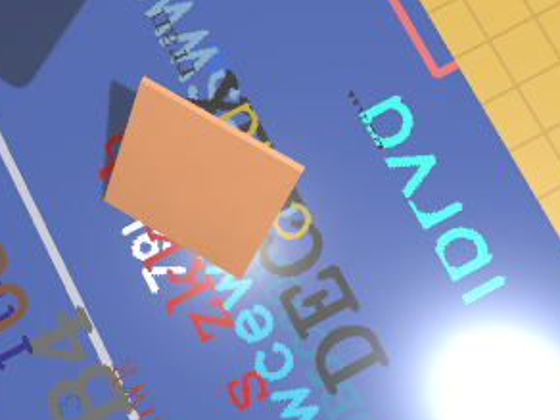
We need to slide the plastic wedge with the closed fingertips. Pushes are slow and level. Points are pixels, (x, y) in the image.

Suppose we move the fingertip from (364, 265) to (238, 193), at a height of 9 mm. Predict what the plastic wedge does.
It slides along with almost no turn.
